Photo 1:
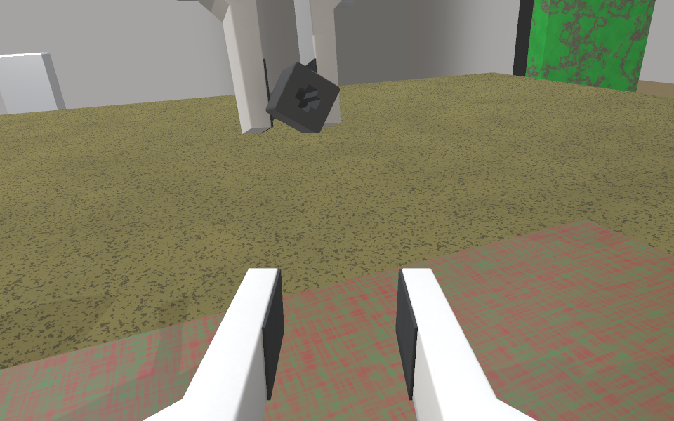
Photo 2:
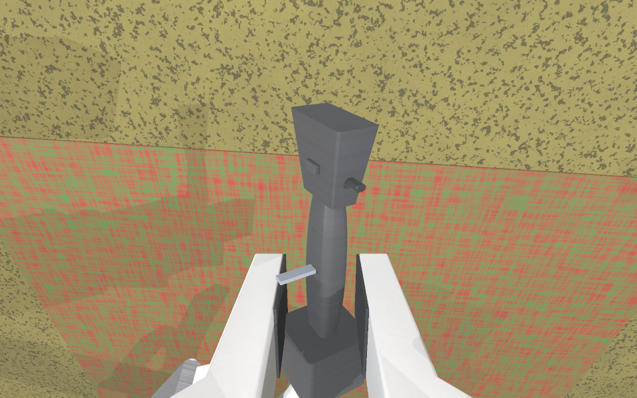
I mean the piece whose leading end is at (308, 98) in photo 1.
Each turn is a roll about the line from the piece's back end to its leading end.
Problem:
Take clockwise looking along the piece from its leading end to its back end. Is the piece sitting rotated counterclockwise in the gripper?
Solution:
no
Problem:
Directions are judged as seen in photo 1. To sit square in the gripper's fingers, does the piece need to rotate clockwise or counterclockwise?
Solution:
counterclockwise
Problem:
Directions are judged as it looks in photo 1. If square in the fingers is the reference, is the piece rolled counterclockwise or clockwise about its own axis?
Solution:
clockwise
